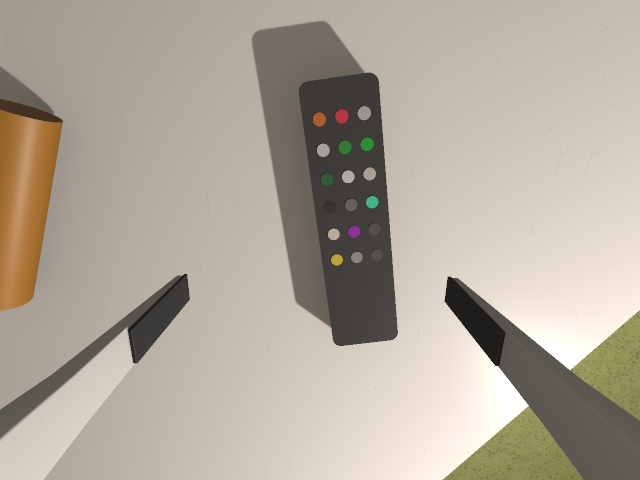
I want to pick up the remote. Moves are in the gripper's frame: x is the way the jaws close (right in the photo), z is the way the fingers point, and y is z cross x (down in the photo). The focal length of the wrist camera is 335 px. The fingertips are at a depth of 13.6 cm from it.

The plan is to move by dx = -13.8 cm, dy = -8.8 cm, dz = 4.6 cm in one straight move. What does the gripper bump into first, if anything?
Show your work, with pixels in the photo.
Path of the gripper's tip: [317, 287] to [20, 68]
Height above the table: 8.2 cm to 3.6 cm
Nothing is in the way.
Answer: Nothing

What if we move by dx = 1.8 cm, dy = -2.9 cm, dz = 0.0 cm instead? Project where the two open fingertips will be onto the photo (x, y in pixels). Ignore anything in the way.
[228, 218] and [500, 220]

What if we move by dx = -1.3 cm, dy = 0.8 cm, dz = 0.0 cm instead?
[157, 305] and [411, 307]

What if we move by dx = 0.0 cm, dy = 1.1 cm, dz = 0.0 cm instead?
[191, 311] and [442, 313]
